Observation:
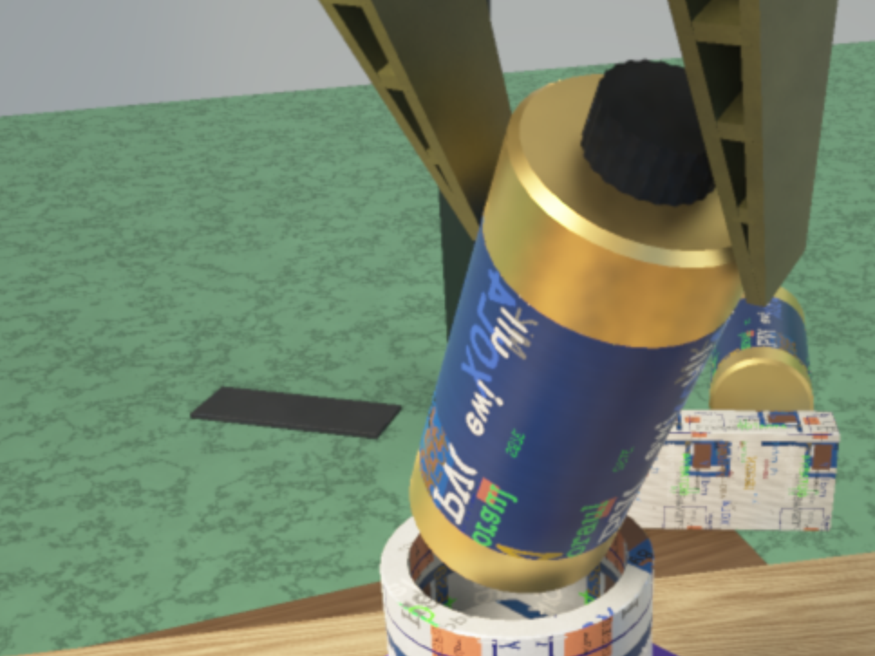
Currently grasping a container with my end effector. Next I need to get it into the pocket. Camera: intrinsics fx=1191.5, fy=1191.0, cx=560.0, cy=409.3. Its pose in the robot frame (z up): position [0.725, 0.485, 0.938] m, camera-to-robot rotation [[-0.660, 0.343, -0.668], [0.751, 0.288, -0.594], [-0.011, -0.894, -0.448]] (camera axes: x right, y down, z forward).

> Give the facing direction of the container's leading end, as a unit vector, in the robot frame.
[-0.11, -0.45, -0.89]
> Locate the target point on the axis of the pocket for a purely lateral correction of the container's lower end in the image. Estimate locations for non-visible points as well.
(516, 511)
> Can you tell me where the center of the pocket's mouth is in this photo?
(517, 553)
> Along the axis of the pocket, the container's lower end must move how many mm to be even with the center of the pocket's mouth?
13.0 mm
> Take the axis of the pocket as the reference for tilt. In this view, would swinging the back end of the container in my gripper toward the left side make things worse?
No
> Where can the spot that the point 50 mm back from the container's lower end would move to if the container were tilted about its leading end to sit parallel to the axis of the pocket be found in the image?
(506, 328)
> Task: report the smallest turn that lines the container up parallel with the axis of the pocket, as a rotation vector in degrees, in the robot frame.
[27, -7, 0]
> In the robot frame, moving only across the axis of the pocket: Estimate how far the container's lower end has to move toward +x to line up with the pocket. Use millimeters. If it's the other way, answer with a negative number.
1.0
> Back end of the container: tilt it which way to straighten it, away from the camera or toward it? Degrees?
Away from the camera, 24°
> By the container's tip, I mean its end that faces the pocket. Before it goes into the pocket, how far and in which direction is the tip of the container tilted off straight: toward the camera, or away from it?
24° away from the camera
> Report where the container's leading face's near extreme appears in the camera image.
(504, 588)
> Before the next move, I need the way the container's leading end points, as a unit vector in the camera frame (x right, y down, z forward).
[-0.25, 0.63, 0.74]
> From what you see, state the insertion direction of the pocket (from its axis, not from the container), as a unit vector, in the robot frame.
[0.00, 0.00, -1.00]
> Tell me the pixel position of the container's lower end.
(512, 506)
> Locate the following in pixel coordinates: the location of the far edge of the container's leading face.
(519, 432)
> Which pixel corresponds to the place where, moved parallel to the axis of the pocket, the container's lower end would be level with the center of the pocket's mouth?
(513, 548)
